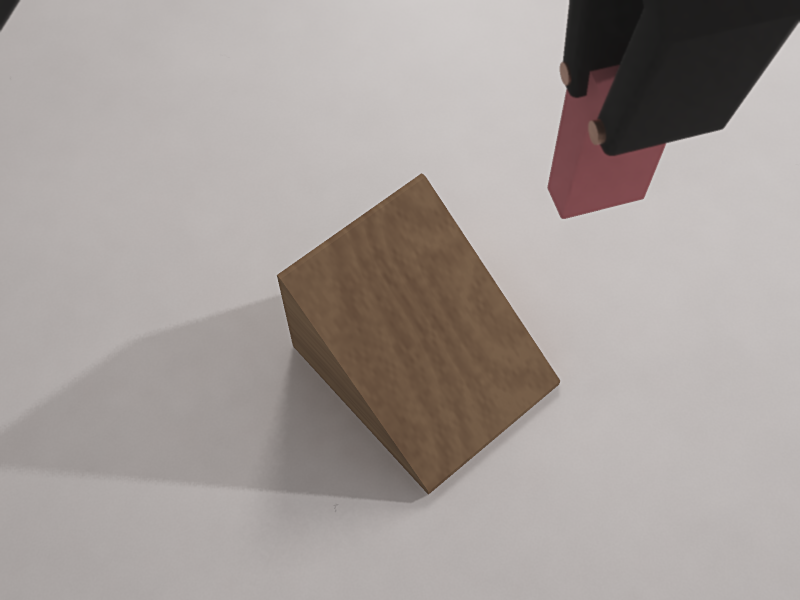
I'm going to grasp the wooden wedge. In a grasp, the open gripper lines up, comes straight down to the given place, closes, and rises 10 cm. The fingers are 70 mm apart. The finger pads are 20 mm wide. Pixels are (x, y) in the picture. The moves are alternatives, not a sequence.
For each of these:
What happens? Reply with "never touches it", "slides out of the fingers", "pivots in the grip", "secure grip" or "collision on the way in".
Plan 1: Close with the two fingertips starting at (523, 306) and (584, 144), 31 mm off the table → never touches it
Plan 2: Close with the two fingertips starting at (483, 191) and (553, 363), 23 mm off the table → slides out of the fingers
